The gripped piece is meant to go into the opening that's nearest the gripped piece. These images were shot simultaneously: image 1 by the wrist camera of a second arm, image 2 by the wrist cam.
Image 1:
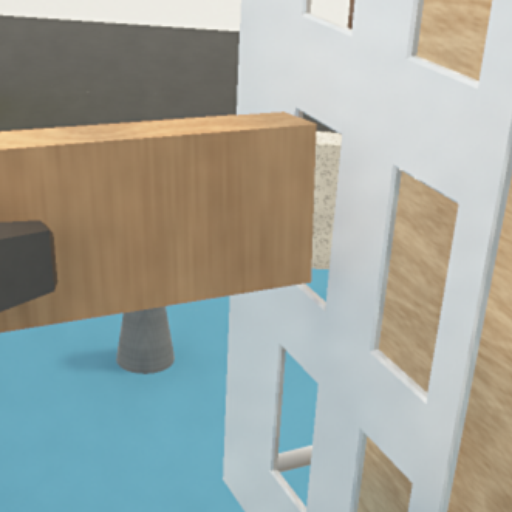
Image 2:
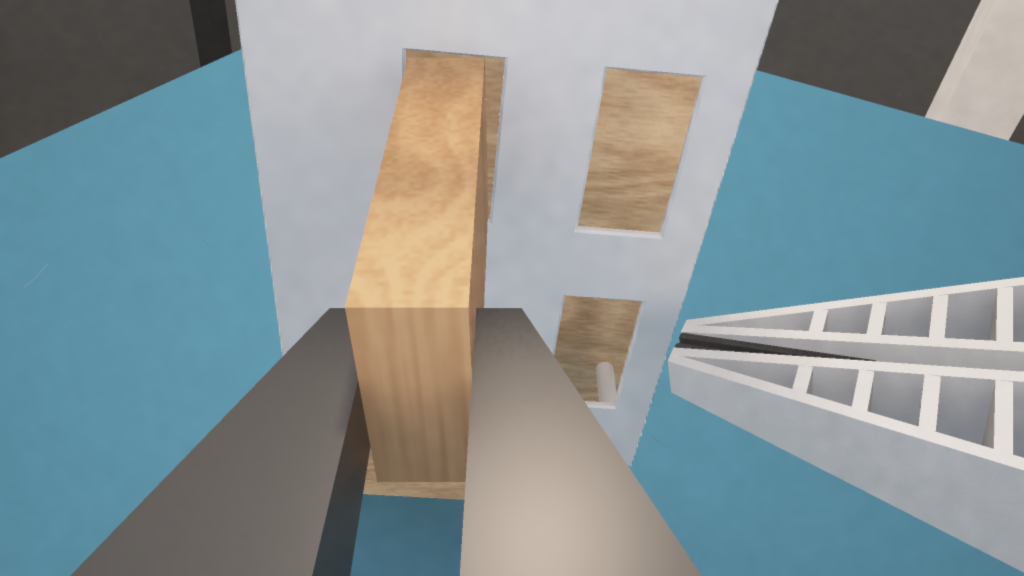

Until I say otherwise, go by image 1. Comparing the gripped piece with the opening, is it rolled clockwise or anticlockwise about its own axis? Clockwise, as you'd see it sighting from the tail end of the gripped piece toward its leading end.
Anticlockwise
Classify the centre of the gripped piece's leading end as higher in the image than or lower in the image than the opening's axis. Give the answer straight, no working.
Higher
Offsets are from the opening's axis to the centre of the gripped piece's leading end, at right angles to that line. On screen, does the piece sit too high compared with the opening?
Yes
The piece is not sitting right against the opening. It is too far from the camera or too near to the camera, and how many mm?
Too near to the camera, by 1.2 mm.
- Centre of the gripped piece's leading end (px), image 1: (297, 197)
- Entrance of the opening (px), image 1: (310, 210)
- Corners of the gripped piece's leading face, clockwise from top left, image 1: (284, 111), (316, 124), (311, 282), (281, 261)
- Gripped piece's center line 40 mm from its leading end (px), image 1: (88, 222)
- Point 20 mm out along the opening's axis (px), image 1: (213, 222)
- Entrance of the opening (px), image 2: (450, 144)
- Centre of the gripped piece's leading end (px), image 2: (450, 138)
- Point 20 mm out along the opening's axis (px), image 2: (443, 205)
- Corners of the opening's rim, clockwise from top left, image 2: (405, 50), (505, 60), (489, 223), (403, 216)
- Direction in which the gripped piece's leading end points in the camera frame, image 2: [0.00, -0.64, 0.77]
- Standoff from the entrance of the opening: 3.0 mm
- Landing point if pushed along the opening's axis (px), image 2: (451, 129)
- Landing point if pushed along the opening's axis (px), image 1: (311, 195)
